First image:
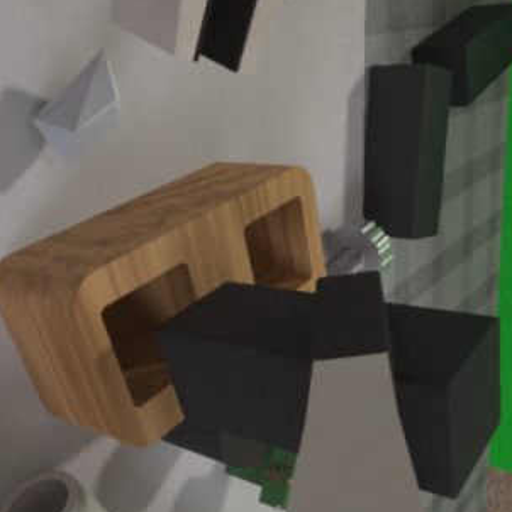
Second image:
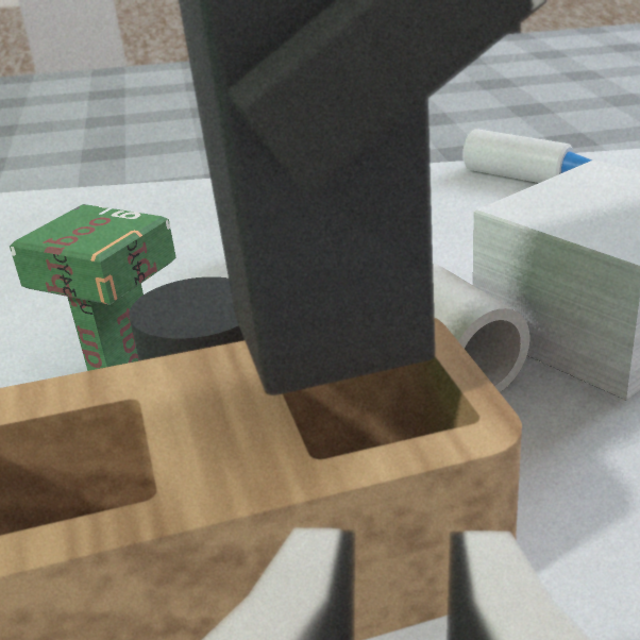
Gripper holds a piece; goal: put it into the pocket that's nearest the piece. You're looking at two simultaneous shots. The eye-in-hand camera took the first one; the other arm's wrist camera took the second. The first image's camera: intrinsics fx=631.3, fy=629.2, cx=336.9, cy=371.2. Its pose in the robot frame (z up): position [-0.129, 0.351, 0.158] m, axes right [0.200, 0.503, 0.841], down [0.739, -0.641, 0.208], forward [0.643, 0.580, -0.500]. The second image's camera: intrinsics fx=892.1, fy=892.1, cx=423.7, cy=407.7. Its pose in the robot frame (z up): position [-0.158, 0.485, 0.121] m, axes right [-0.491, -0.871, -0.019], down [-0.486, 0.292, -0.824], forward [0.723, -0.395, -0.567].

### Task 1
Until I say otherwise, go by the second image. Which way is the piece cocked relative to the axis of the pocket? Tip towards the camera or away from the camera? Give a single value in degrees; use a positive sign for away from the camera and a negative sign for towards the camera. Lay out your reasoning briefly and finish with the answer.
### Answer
Tip at [331, 333]
50 mm back along its center line: [298, 28]
If it were straight, that would be at [303, 25]
The difference has a component of 2.4 px towards the camera
At about 1.51 px/mm, that's 2.4 / 1.51 = 1.6 mm
Its rear end leans asin(1.6 / 50) = 2° that way, so its tip points away from the camera
So: 2
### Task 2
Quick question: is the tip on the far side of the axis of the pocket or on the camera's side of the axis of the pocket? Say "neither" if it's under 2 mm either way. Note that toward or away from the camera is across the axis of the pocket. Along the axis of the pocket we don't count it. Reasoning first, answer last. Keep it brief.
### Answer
The second image: tip at [331, 333], pocket at [372, 394]
The first image: tip at [208, 350], pocket at [161, 334]
Let g be the gap along the axis, d the offset away from the second image's camera, and s the offset to the right in the second image
s ≈ -6.4 mm
In the second image it looks 10.9 mm out along the axis: 0.83 g + 0.55 d + 0.01 s = 10.9
In the first image it looks 1.2 mm across the axis (down is positive): 0.9 d + 0.43 s = 1.2
Solving: g = 10.3 mm, d = 4.4 mm
So: far side
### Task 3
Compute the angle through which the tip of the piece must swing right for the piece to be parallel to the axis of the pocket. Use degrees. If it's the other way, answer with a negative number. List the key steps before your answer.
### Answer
Tip at [331, 333]
50 mm back along its center line: [298, 28]
If it were straight, that would be at [303, 25]
The difference has a component of 5.3 px left
At about 7.16 px/mm, that's 5.3 / 7.16 = 0.7 mm
Its rear end leans asin(0.7 / 50) = 1° that way, so its tip points right
So: -1
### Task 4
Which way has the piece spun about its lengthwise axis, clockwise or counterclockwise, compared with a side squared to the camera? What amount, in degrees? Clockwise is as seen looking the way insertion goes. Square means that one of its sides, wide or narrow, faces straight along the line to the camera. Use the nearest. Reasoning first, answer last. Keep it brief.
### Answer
Across its tip, its midline runs from [249, 351] to [409, 317]
Square to the camera, that would run from [247, 342] to [413, 325]
So it's rolled about 12° counterclockwise
So: counterclockwise, 12 degrees
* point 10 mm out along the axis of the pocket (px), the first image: [188, 341]
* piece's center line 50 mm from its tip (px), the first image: [373, 385]
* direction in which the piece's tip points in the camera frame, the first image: [-0.85, -0.17, 0.50]
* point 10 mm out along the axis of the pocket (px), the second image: [369, 345]
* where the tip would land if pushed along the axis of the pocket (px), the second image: [335, 383]
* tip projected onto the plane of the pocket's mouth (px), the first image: [180, 343]
